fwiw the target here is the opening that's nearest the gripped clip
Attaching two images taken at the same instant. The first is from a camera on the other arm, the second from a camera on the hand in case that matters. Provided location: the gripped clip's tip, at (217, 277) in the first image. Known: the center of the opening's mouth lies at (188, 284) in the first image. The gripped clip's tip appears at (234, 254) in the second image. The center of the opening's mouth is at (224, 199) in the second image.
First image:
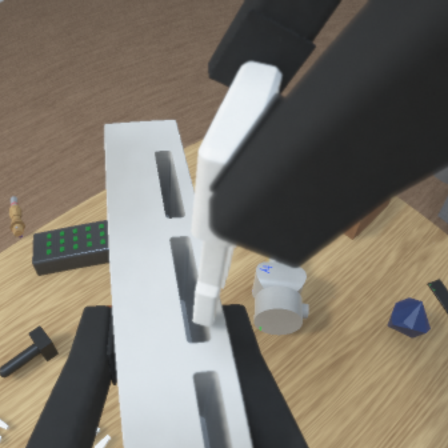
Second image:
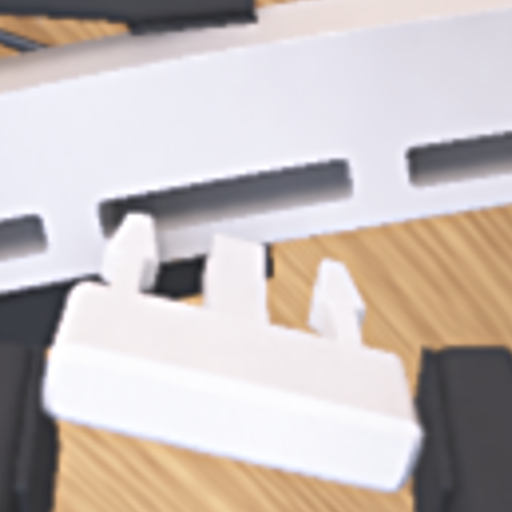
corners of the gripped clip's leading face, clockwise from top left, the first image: (221, 235), (238, 239), (211, 327), (192, 322)
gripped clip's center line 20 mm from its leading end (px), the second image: (234, 321)
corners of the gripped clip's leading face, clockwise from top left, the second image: (129, 212), (346, 264), (336, 296), (121, 245)
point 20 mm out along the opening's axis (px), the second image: (223, 257)
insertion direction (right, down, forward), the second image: [-0.03, -0.44, 0.90]
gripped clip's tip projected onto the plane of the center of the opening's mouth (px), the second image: (234, 249)
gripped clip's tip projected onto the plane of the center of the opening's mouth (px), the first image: (216, 282)
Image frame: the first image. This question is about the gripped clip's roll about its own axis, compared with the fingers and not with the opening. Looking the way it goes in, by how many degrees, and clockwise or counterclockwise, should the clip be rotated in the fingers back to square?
It should be rotated 14.2° counterclockwise back to square.
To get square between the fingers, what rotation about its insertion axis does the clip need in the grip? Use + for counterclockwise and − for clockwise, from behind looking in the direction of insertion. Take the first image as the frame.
14.2°
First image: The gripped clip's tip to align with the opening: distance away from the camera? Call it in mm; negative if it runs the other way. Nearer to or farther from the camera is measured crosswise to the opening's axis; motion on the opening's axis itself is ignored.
-1.7
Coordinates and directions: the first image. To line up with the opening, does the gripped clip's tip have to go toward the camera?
yes
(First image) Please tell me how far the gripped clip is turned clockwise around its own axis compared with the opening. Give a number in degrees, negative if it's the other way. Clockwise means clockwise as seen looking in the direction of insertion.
24.8
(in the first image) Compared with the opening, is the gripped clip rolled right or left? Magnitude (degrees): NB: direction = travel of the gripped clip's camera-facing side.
24.8 degrees left
